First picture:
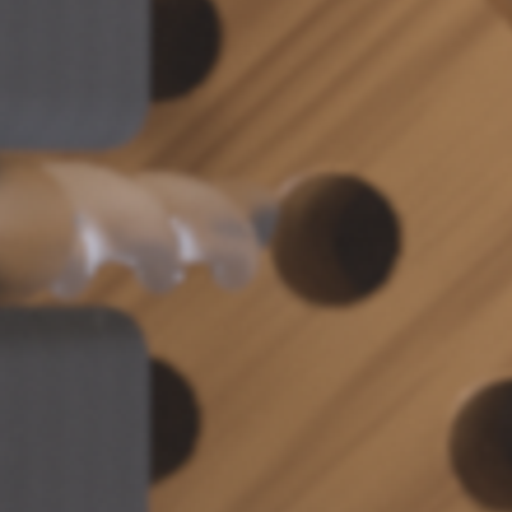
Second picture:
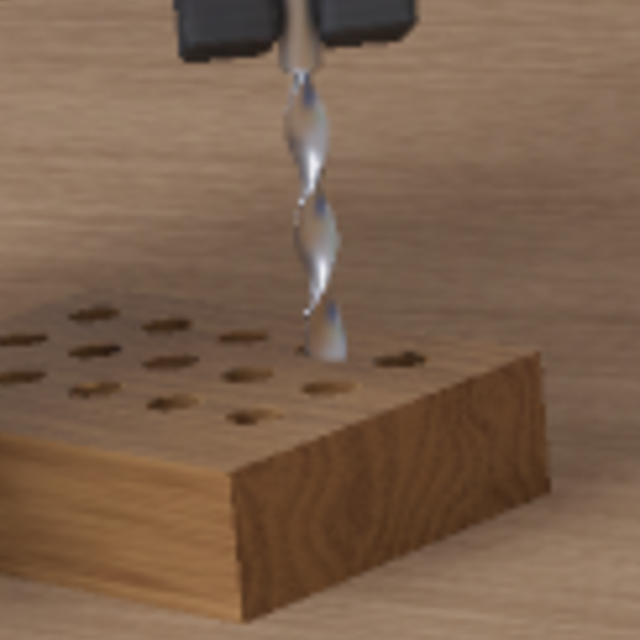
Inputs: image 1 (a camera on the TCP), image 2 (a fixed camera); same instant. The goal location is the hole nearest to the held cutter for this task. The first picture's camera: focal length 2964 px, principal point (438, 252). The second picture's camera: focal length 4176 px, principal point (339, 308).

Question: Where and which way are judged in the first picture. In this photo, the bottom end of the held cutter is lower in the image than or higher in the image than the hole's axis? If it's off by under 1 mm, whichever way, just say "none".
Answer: none
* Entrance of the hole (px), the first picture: (332, 239)
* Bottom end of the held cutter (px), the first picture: (244, 235)
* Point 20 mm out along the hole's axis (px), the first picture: (205, 236)
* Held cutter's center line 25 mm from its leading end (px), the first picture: (48, 230)
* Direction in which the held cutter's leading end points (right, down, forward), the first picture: [0.17, 0.00, 0.98]
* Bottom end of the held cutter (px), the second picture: (326, 357)
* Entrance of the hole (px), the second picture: (329, 387)
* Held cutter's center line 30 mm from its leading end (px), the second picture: (300, 58)
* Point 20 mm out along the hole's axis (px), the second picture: (312, 188)
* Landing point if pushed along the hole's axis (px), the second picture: (327, 379)
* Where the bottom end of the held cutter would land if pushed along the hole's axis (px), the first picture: (257, 235)

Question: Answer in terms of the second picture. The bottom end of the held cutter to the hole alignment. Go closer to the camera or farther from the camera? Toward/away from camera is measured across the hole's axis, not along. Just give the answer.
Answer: Closer

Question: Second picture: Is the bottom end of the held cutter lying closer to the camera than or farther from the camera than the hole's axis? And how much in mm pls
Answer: Farther, 3 mm

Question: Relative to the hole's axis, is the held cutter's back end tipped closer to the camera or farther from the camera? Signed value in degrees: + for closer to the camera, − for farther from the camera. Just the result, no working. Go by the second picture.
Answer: 0
